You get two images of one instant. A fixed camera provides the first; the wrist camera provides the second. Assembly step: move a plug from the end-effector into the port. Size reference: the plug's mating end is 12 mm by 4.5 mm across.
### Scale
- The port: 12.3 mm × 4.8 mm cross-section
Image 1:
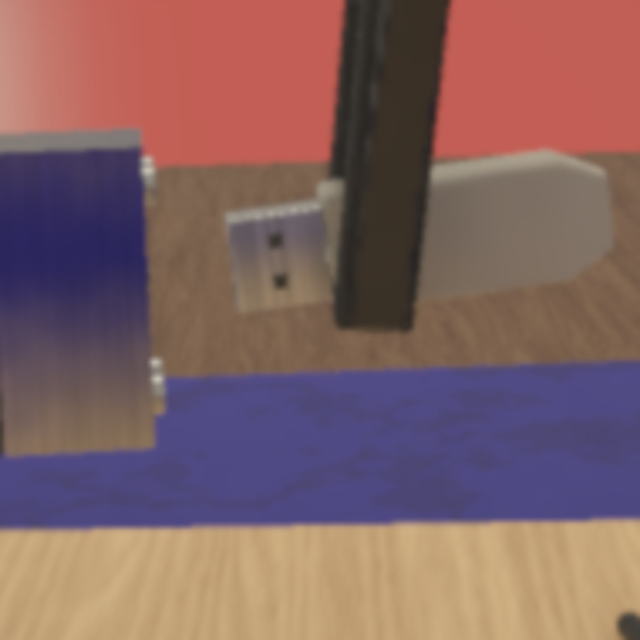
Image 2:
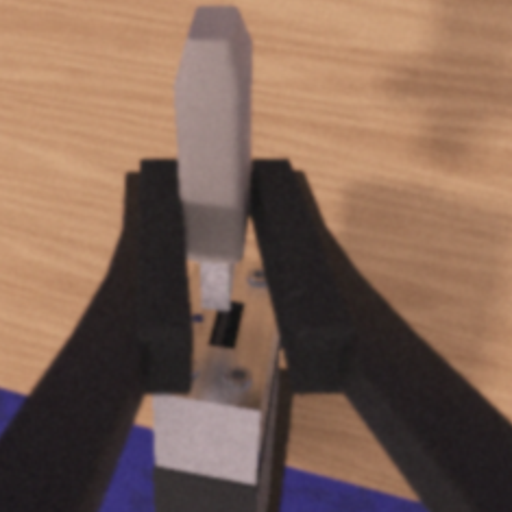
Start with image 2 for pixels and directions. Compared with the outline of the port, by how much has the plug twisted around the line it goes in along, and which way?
Anticlockwise, 3.4°.
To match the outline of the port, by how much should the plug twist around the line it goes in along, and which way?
Clockwise, 3.4°.
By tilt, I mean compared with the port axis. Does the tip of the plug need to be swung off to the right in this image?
No.
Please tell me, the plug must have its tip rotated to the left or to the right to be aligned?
To the left.
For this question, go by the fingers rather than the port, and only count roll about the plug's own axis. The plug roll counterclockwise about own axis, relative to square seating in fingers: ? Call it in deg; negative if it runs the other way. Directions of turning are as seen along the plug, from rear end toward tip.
-11.0
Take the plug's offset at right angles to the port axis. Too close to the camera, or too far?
Too close.
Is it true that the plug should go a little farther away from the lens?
Yes
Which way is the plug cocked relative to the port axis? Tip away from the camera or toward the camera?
Away
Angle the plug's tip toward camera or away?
toward
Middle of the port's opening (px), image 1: (147, 285)
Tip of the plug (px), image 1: (231, 263)
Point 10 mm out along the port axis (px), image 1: (228, 281)
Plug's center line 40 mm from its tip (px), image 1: (543, 217)
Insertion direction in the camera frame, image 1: [-0.99, 0.05, -0.11]
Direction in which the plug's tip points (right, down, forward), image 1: [-0.98, 0.15, -0.10]
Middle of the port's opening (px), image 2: (227, 323)
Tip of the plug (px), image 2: (219, 284)
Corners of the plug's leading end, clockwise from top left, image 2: (210, 258), (236, 260), (229, 311), (201, 309)
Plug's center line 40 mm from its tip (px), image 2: (214, 76)
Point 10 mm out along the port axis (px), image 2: (228, 279)
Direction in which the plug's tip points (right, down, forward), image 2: [0.07, 0.78, 0.62]
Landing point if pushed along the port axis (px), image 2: (218, 330)
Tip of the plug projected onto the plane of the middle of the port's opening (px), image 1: (147, 267)
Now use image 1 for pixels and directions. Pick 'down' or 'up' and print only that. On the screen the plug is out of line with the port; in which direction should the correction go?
down
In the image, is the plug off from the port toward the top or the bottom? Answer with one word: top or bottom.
top
